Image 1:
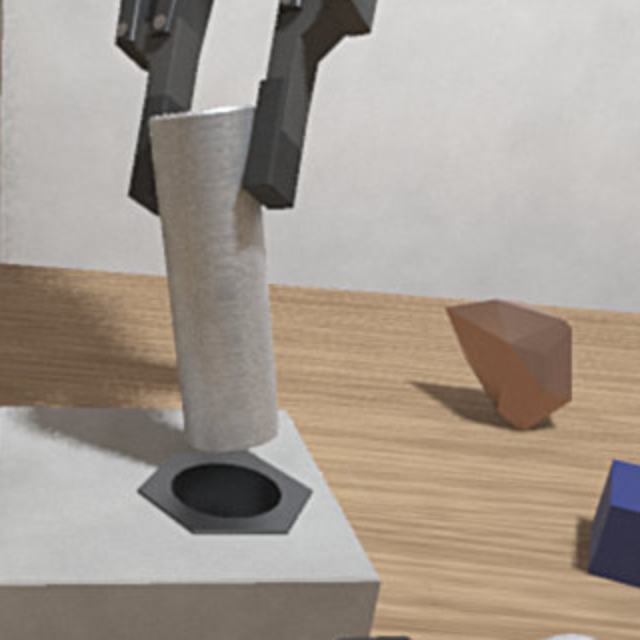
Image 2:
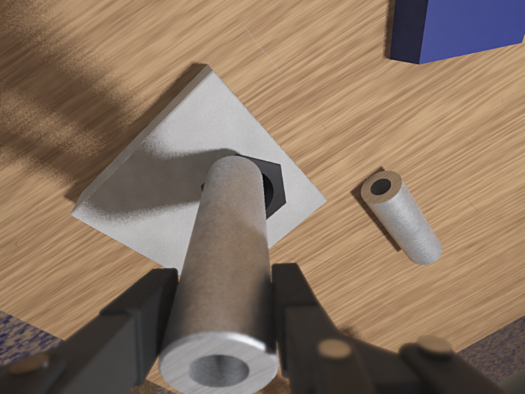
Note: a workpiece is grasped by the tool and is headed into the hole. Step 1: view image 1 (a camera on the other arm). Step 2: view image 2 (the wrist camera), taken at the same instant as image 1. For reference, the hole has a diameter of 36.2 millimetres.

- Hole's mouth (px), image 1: (226, 489)
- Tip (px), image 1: (232, 434)
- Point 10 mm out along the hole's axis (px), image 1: (229, 462)
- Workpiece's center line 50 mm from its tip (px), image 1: (218, 288)
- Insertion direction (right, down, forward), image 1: [-0.05, 0.89, 0.45]
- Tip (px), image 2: (234, 181)
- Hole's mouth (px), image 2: (246, 195)
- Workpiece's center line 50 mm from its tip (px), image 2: (229, 239)
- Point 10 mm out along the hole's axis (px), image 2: (249, 203)
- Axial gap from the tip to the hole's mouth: 10.9 mm
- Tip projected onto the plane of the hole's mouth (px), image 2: (231, 173)
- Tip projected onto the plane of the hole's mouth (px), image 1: (229, 462)
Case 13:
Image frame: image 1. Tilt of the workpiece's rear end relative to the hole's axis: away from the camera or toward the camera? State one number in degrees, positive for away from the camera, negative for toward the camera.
5
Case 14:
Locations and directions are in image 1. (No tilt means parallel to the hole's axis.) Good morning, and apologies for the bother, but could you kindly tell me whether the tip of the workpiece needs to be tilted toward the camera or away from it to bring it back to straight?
Away
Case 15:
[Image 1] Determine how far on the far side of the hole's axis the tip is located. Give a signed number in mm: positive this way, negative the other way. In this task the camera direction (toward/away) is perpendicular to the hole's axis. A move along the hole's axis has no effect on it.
18.9
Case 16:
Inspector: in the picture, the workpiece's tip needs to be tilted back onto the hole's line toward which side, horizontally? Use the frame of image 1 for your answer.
Left
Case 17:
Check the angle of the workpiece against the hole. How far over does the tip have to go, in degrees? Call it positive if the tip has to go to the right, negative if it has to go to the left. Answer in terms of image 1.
-11°
